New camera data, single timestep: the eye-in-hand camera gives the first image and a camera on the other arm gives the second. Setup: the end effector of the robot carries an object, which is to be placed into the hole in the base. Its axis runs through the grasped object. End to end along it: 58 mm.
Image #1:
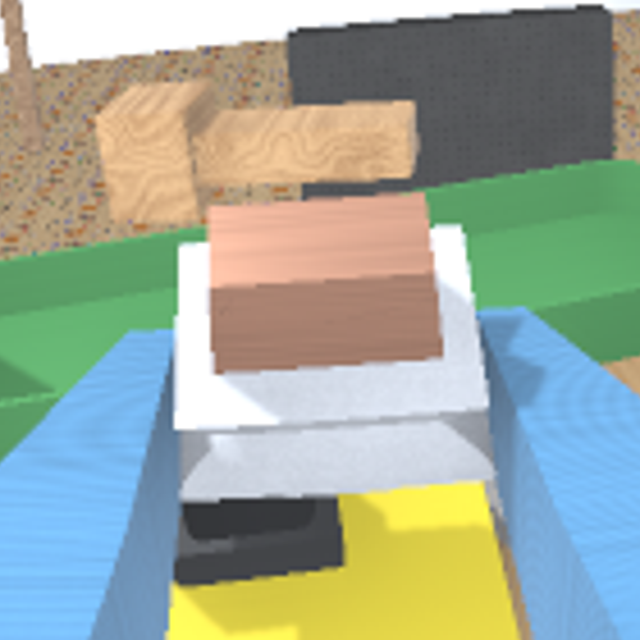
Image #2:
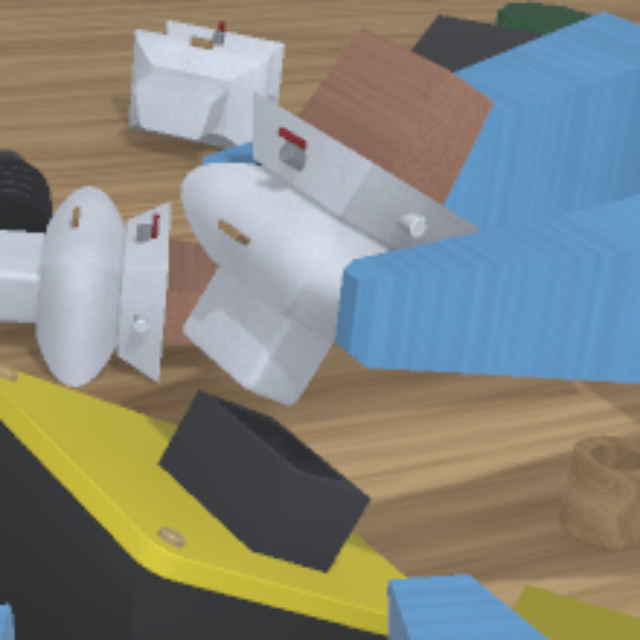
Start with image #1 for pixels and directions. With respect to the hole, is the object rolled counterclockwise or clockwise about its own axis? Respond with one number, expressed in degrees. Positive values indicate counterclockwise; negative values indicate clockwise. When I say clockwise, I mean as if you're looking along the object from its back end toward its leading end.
-4.9
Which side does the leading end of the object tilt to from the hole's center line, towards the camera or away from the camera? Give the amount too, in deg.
2.0° away
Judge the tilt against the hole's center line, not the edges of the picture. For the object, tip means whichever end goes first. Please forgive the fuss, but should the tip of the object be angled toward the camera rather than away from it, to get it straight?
Yes
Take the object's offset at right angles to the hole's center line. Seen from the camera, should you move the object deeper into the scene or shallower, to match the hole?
Shallower
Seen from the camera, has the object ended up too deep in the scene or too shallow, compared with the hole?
Too deep
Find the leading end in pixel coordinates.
(337, 457)
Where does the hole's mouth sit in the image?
(247, 496)
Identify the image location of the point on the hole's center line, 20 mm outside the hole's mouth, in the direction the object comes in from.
(232, 438)
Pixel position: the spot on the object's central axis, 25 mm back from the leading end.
(330, 381)
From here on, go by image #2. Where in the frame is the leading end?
(239, 371)
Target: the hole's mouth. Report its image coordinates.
(283, 443)
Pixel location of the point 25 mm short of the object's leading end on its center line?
(318, 241)
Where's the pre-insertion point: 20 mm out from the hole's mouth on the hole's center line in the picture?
(345, 335)
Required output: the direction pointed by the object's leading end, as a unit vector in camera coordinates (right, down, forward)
[-0.51, 0.84, 0.17]
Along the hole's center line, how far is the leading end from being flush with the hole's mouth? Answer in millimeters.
5 mm
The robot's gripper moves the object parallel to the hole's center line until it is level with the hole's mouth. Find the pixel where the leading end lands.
(224, 398)
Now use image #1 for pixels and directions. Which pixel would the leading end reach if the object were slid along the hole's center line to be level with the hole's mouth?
(337, 472)
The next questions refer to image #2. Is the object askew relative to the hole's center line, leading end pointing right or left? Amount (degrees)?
1.9° left
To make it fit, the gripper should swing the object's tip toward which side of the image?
Right
